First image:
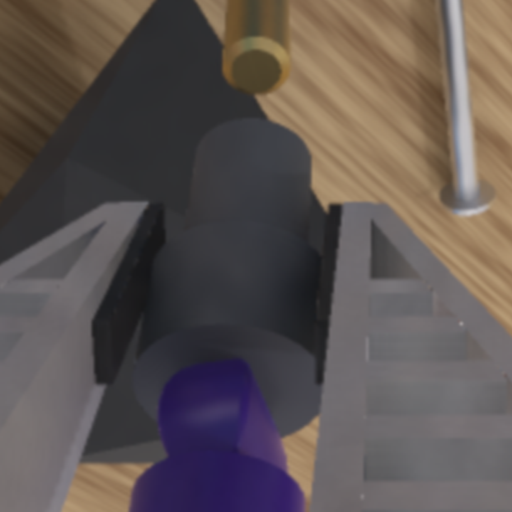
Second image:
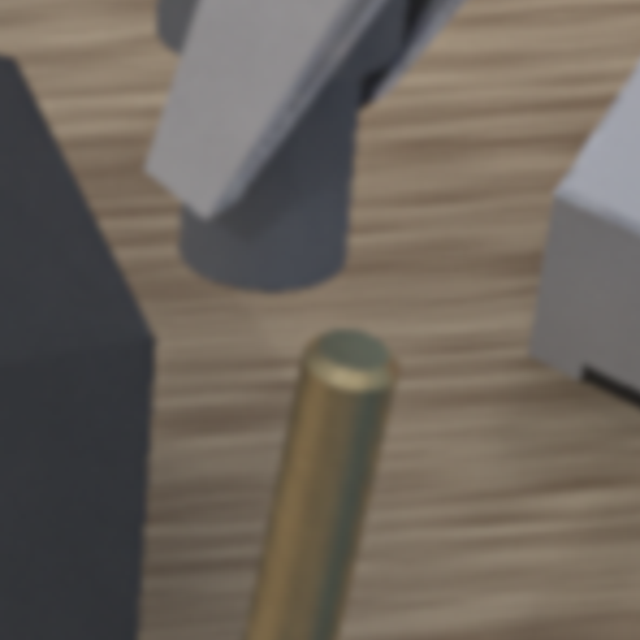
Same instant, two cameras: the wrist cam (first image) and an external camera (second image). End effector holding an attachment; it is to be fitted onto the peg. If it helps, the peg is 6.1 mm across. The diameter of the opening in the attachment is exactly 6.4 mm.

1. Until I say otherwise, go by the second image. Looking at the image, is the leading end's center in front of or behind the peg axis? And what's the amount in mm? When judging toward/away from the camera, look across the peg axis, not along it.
3.4 mm behind
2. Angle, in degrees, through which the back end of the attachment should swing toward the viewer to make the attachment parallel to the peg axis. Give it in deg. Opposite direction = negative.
+7
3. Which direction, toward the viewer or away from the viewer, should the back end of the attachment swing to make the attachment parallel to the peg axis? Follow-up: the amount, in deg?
7° toward
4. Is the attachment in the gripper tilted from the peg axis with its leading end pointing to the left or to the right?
Right
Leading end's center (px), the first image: x=254, y=159
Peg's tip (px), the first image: x=256, y=71
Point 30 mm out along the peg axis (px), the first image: x=250, y=286
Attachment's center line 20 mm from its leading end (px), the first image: x=236, y=330
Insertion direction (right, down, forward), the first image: [-0.06, -0.55, 0.83]
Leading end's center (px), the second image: x=262, y=257
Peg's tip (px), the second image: x=353, y=349
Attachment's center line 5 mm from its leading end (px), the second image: x=267, y=184
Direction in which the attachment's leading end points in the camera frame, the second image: [-0.05, 0.92, 0.39]
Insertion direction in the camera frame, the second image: [-0.14, 0.85, 0.50]
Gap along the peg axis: 3.1 mm
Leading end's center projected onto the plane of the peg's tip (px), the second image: x=254, y=297
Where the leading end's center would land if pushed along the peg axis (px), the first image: x=254, y=141
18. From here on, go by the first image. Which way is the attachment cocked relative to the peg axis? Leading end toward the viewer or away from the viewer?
Toward
